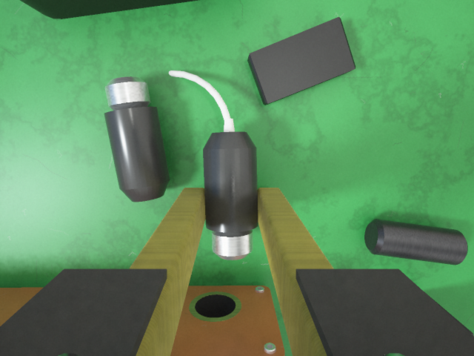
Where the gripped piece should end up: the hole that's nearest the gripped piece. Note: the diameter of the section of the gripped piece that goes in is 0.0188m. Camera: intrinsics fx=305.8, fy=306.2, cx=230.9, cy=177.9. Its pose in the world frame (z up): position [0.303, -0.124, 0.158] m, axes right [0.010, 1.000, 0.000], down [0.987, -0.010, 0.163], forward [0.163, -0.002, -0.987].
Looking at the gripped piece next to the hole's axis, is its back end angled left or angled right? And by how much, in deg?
1 deg left
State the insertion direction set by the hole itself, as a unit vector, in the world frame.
[1.00, 0.00, 0.00]
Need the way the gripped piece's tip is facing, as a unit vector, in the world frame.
[1.00, 0.02, 0.06]
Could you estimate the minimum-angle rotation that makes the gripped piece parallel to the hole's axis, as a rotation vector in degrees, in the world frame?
[0, 3, -1]
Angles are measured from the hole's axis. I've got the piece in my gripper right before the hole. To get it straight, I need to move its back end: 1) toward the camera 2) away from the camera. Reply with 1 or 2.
1
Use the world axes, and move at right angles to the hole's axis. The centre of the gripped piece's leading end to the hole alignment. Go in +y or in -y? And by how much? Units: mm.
8.6 mm -y
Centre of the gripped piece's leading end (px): (232, 254)
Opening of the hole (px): (215, 305)
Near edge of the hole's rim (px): (214, 318)
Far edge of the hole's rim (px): (215, 294)
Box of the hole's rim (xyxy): [194, 294, 235, 317]
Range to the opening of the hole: 15.8 cm
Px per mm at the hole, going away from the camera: 1.2
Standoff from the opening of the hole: 25.4 mm
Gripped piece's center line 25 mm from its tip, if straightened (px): (232, 202)
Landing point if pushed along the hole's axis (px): (233, 305)
